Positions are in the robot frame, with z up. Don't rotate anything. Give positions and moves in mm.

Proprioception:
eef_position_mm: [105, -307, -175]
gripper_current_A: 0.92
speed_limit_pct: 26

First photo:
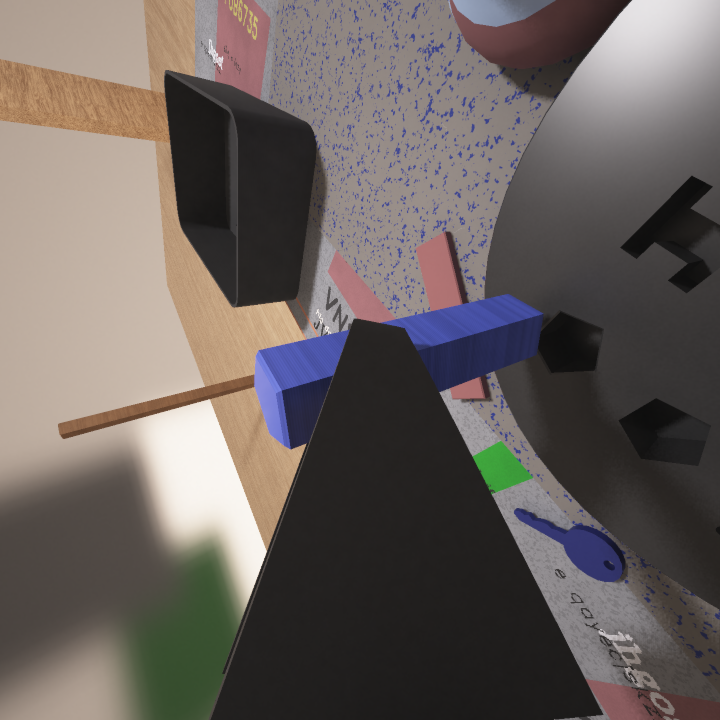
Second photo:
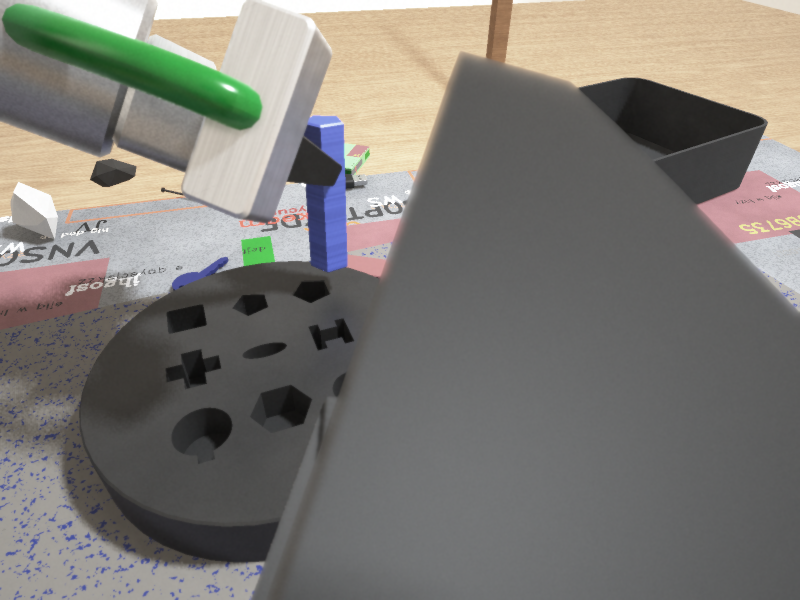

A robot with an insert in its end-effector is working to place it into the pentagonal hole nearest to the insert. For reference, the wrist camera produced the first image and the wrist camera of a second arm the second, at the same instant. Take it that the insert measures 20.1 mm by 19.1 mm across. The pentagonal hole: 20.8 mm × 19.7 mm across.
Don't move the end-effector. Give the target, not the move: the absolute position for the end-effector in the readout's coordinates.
[105, -307, -175]
